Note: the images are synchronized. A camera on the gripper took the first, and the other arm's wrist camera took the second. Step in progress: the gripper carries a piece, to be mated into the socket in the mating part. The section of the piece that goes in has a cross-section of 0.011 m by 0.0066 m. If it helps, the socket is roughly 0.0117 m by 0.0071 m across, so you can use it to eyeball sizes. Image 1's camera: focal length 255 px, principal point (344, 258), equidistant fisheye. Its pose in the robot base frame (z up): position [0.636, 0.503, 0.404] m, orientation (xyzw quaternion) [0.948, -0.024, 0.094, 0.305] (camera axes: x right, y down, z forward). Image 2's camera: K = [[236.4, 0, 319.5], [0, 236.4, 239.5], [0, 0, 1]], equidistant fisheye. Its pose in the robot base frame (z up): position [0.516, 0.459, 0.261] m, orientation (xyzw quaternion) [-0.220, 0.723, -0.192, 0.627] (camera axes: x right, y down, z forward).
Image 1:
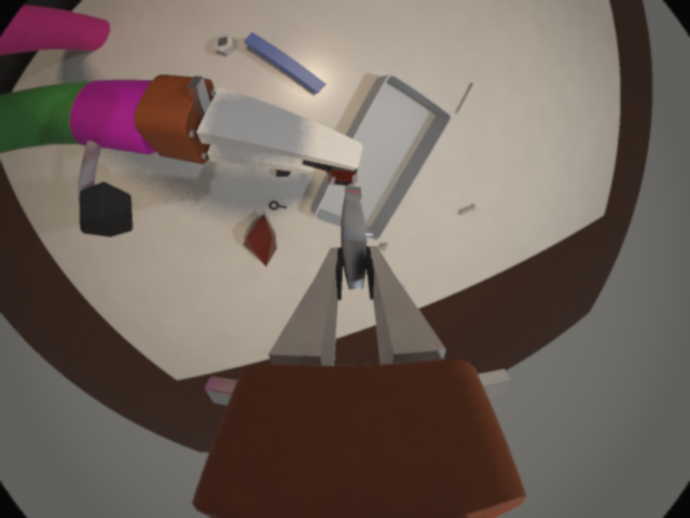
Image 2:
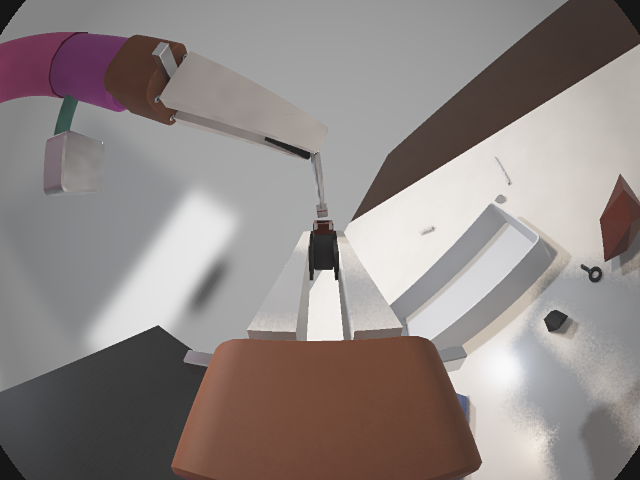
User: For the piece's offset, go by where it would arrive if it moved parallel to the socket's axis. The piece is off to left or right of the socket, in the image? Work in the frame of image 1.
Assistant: Right
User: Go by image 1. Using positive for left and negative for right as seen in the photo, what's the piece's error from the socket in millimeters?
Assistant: -6.2 mm
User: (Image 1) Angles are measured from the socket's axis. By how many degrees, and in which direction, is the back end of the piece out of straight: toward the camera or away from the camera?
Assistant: 5°, toward the camera
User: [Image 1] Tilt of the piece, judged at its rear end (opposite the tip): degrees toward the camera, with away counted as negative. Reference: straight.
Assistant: 5°
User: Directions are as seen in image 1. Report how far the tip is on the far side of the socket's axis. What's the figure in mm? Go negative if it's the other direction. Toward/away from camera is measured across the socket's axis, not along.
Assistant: +2.0
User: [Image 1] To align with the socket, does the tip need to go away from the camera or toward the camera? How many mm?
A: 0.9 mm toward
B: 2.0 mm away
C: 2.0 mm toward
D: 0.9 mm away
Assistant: C
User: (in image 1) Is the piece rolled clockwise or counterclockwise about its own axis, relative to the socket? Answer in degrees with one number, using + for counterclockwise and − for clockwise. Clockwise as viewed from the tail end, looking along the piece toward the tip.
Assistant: -3
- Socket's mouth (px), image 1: (342, 183)
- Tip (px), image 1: (351, 188)
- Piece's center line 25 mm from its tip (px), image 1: (353, 224)
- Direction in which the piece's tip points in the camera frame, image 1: [-0.04, -0.99, 0.11]
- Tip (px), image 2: (323, 216)
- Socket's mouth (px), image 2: (323, 221)
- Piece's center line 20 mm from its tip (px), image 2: (319, 186)
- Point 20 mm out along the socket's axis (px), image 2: (322, 190)
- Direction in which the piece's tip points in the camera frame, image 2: [0.13, 0.98, 0.18]
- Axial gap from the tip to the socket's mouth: 2.4 mm
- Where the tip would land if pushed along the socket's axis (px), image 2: (323, 220)
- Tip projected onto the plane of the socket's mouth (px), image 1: (351, 184)
